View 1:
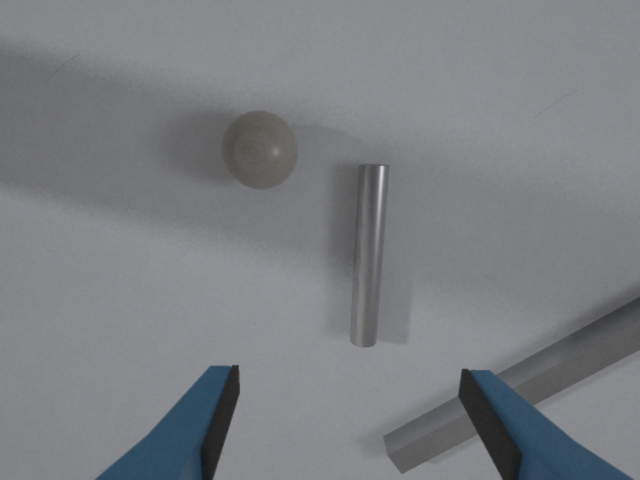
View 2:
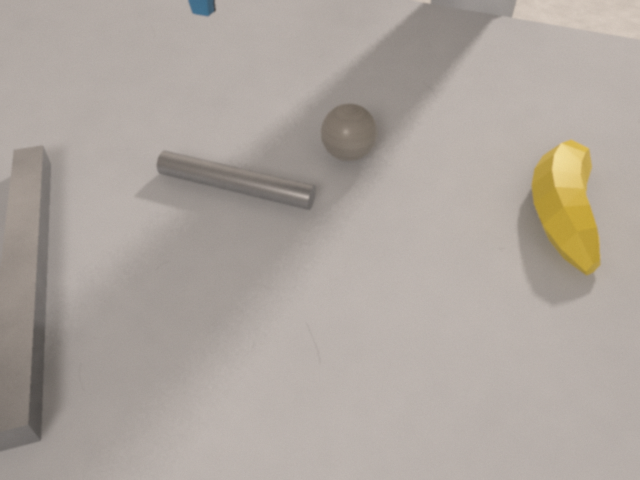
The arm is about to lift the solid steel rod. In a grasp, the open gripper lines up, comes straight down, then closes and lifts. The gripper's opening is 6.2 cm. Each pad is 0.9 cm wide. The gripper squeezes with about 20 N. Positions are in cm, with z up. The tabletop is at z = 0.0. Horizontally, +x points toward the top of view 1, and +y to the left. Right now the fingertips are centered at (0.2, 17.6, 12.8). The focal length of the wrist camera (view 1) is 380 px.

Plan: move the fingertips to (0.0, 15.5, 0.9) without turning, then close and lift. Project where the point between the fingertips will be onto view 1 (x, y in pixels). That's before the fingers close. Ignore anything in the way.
(369, 256)

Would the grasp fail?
No.

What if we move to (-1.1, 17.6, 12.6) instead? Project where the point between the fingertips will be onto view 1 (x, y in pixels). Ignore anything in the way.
(348, 413)

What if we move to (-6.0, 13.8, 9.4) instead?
(432, 459)

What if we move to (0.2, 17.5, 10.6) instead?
(347, 339)

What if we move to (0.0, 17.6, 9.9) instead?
(343, 336)
